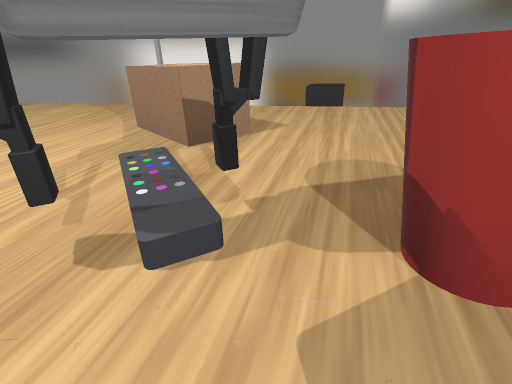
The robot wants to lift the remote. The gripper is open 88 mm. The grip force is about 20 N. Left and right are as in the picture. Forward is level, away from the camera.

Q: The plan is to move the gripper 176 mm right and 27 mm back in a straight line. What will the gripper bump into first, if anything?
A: The cup
